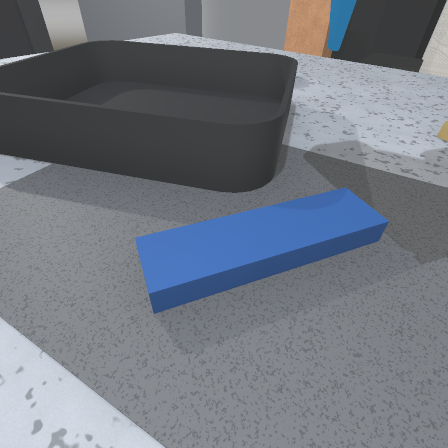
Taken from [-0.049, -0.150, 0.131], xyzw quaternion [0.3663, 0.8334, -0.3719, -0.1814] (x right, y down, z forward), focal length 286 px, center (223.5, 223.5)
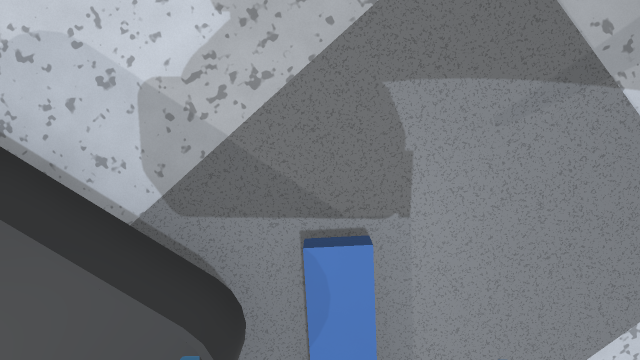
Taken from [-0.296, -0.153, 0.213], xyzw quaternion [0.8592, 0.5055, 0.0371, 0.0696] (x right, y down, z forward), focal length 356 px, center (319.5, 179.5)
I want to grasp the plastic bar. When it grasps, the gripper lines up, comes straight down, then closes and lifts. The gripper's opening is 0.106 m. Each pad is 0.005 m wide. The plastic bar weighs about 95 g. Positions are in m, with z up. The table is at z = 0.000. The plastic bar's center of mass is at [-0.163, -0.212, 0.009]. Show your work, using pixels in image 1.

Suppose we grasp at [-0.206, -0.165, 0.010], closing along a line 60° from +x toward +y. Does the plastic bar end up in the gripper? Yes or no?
Open fingertips: [321, 192] and [443, 313]
Their height above the table: 0.010 m
Way in: clear.
The fingers overlap it by 0.008 m from their tips.
Width at the pads: 0.041 m
Once gripped, the pads press on it about 10° from head-on.
Weight: about 95 g
Center of mass: [266, 239], 0.061 m horizontally from the middle of where it's gripped
The pads can hold that.
Answer: Yes
